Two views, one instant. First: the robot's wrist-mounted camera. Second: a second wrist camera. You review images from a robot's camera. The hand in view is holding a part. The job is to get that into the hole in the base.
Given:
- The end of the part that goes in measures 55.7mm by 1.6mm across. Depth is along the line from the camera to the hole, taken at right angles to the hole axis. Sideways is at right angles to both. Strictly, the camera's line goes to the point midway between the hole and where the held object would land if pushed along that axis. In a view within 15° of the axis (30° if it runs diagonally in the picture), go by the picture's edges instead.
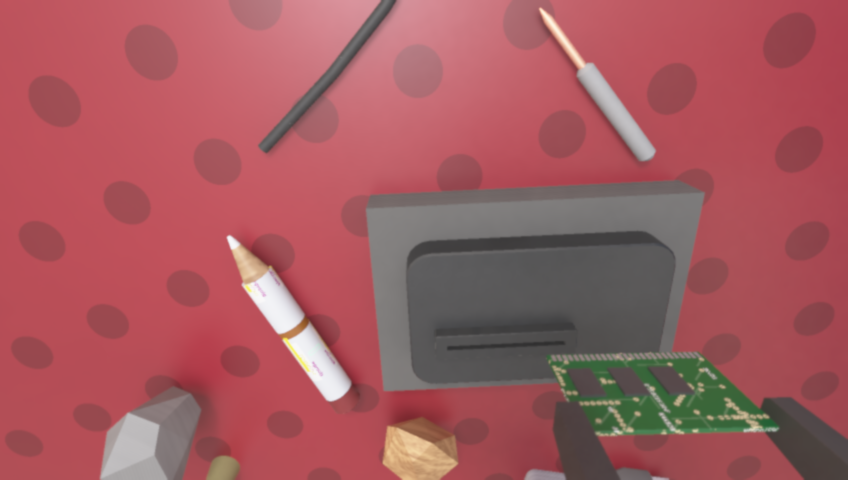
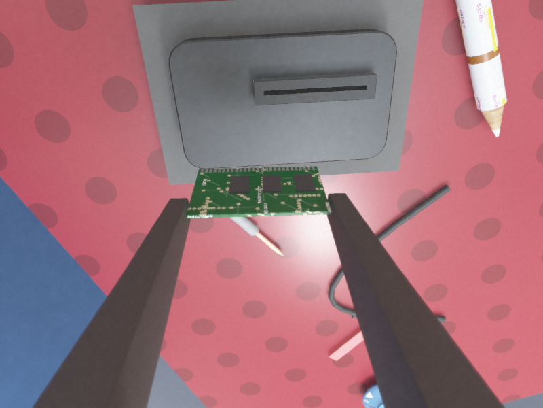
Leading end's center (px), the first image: (622, 354)
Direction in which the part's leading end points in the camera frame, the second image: [-0.04, -0.54, 0.84]
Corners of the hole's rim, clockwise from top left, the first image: (446, 346), (565, 340), (565, 344), (447, 350)
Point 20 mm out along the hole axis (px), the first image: (514, 372)
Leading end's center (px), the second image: (258, 168)
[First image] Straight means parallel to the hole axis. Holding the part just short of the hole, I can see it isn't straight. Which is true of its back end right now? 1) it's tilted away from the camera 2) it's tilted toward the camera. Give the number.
2
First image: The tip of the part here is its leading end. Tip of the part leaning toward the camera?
No
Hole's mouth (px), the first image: (506, 345)
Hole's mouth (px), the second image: (315, 90)
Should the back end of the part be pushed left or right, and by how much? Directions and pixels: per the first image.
Left, 1.8°
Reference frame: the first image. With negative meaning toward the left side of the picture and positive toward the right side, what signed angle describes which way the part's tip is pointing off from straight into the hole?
-1.8°
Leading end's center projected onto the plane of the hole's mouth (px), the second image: (257, 137)
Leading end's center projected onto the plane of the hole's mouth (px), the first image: (581, 296)
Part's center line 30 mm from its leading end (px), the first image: (666, 411)
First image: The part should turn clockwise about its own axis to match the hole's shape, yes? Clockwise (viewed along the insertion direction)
No
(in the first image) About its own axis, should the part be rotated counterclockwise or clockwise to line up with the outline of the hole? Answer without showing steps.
Counterclockwise
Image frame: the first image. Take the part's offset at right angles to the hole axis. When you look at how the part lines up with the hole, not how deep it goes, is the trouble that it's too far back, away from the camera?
No
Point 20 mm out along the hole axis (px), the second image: (321, 99)
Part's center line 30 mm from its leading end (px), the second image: (258, 202)
